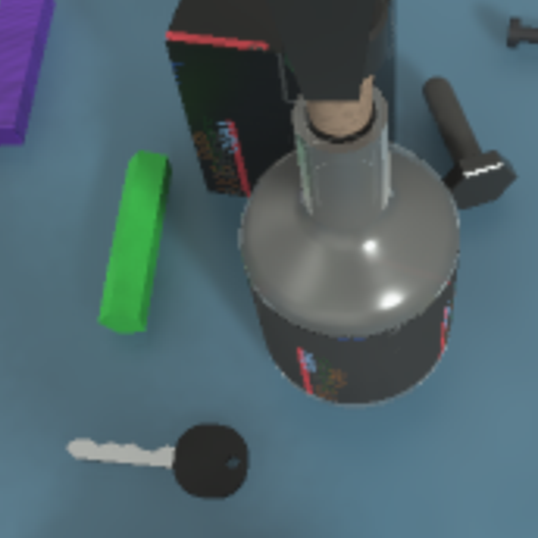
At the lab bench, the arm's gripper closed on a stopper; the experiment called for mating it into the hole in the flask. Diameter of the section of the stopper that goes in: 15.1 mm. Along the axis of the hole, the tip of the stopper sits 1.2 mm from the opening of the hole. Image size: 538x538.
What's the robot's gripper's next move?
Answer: It's lined up and straight, so guide it straight in.
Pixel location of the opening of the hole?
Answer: (340, 113)
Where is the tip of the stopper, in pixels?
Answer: (340, 110)
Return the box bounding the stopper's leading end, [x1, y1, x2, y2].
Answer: [309, 85, 371, 135]
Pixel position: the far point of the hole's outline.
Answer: (338, 84)
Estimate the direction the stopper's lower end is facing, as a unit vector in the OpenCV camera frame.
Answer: [-0.02, 0.46, 0.89]
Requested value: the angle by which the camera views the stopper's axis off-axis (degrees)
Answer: 36°
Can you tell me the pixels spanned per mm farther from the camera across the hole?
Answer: 3.7
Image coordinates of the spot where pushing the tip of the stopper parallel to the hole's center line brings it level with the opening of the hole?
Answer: (340, 113)
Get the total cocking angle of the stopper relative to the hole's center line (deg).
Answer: 0°
